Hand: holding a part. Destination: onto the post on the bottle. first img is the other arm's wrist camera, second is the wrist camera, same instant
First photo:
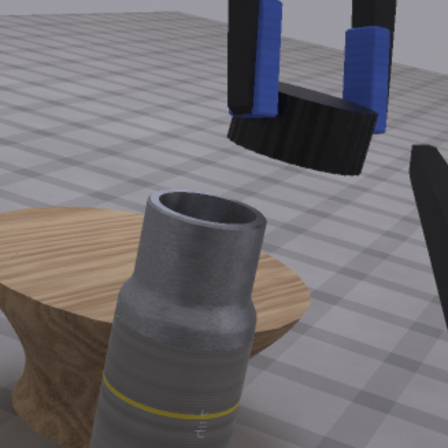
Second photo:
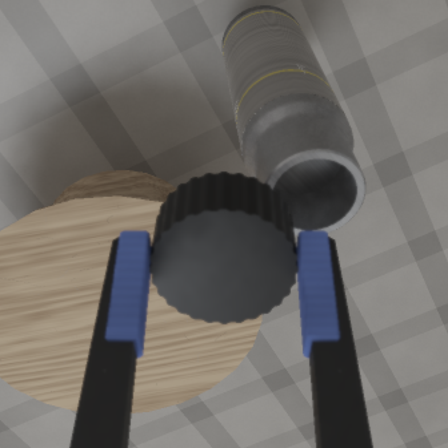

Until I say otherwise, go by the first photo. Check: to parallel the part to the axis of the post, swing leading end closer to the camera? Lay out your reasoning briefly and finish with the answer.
If it were straight, the part would be seen about 79° from end-on
It's seen about 82° from end-on
Its rear end leans 82 - 79 = 3° farther from the camera, so its leading end points closer to the camera
Final answer: No
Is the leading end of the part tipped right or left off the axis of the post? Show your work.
Leading end at x=293, y=154
10 mm back along its center line: x=306, y=109
If it were straight, that would be at x=303, y=108
The difference has a component of 3.1 px right
At about 4.78 px/mm, that's 3.1 / 4.78 = 0.6 mm
Its rear end leans asin(0.6 / 10) = 3° that way, so its leading end points left
Final answer: Left
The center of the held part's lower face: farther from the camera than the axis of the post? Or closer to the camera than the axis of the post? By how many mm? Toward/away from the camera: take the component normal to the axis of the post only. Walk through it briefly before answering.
The first photo: leading end at x=293, y=154, post at x=207, y=207
The second photo: leading end at x=224, y=229, post at x=314, y=195
Let g be the gap along the axis, d the offset away from the first photo's camera, and s the offset to the right in the first photo
s ≈ 15.0 mm
In the first photo it looks 14.6 mm out along the axis: 0.97 g + 0.26 d - 0.01 s = 14.6
In the second photo it looks -20.4 mm across the axis (right is positive): -0.91 d - 0.42 s = -20.4
Solving: g = 11.1 mm, d = 15.5 mm
Final answer: Farther, 15.5 mm
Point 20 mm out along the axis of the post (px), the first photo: x=227, y=111
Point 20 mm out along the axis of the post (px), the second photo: x=333, y=250
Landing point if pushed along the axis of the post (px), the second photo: x=220, y=200
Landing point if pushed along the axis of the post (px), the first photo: x=282, y=203
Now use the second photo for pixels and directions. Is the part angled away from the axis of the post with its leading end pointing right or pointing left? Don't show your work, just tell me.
Right
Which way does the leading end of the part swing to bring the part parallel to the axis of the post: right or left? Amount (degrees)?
Left, 5 deg
